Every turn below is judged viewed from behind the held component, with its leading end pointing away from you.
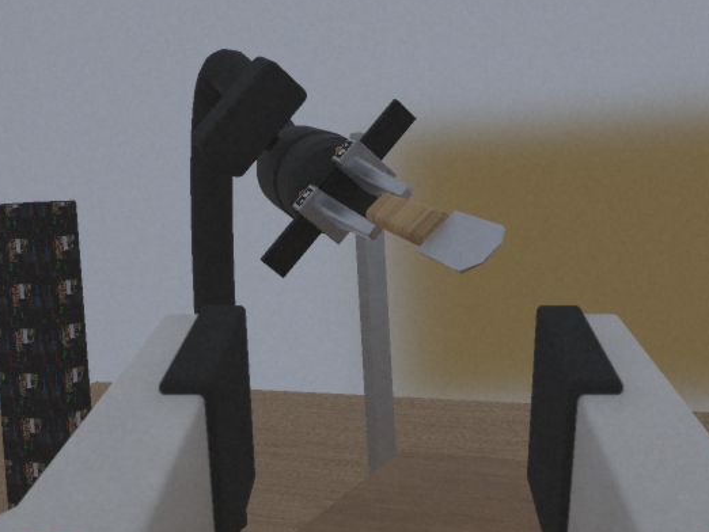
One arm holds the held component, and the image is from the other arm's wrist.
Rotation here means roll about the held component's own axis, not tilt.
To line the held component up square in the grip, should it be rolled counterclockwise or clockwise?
Clockwise
